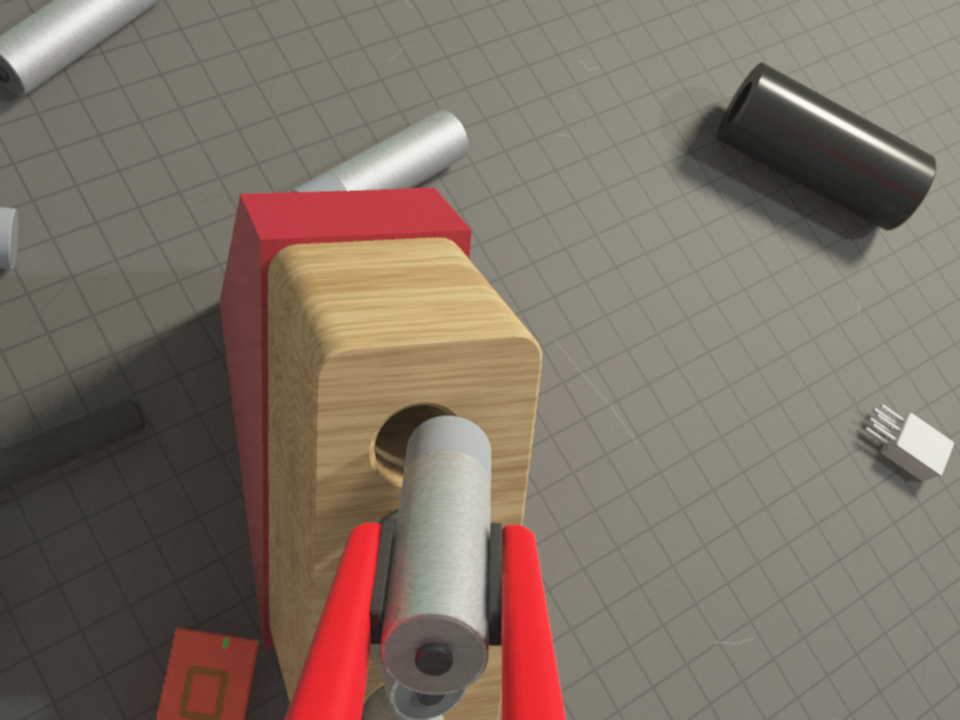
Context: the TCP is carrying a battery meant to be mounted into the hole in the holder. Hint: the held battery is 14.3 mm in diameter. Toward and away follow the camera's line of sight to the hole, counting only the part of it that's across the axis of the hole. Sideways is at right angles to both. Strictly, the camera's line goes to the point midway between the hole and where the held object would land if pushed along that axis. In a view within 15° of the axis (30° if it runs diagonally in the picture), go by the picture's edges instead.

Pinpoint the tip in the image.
(449, 450)
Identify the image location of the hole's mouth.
(417, 445)
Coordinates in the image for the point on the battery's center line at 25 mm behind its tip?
(442, 540)
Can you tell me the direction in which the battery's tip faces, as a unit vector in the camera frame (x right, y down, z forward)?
[0.01, -0.47, 0.88]
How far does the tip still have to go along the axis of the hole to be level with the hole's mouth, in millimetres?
2 mm
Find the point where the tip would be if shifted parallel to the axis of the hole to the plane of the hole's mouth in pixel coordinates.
(444, 443)
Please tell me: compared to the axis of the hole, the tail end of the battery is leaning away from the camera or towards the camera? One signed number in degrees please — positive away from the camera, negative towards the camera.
-9
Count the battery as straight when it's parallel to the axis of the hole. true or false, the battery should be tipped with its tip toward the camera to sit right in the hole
true
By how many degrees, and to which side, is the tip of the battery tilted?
18° to the right
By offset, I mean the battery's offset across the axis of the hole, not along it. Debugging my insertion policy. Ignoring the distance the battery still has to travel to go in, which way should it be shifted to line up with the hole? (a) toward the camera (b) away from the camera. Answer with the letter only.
a
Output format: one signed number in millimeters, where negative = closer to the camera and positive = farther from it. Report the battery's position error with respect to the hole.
2
